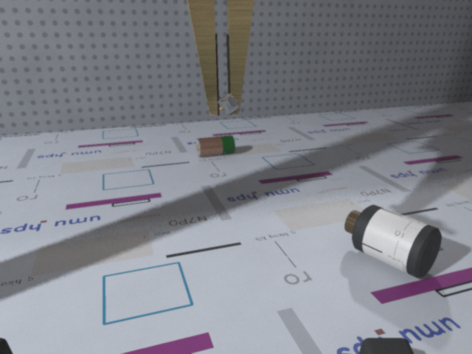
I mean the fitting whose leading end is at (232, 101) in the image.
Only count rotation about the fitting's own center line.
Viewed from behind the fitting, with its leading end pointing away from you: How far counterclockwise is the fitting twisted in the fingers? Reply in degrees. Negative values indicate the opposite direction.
-32
